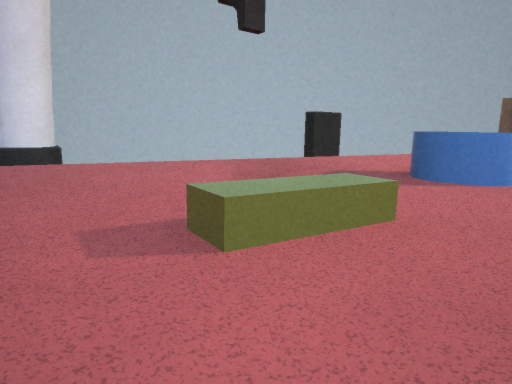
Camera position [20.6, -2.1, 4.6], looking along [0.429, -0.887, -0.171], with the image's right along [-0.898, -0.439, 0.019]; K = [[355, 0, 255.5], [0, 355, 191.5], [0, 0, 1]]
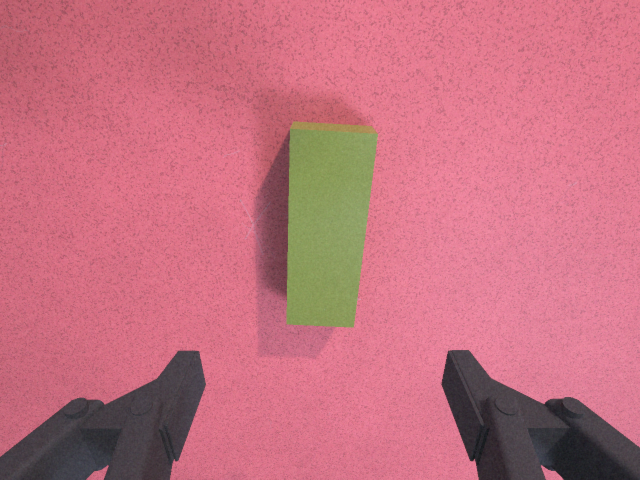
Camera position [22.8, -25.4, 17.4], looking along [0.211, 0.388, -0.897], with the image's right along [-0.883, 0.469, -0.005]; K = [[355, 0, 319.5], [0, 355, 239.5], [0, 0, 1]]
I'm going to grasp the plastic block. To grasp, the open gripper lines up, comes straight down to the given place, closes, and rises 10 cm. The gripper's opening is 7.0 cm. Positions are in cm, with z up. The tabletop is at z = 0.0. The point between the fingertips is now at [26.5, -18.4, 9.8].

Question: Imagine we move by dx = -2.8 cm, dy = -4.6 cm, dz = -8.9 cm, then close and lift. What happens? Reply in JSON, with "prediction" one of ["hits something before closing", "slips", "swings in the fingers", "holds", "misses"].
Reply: {"prediction": "holds"}

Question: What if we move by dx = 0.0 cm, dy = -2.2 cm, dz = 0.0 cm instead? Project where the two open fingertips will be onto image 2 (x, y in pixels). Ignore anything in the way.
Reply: [153, 314] and [416, 313]

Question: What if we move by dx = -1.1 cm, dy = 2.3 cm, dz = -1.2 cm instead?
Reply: [281, 375] and [488, 374]

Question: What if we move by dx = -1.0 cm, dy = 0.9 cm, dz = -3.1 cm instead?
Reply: [263, 310] and [451, 310]

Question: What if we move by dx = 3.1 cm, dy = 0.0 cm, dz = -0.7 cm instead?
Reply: [132, 383] and [346, 382]

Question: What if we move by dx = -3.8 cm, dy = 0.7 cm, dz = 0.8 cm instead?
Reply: [331, 357] and [607, 357]

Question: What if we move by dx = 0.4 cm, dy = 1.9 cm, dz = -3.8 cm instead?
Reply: [249, 331] and [420, 331]
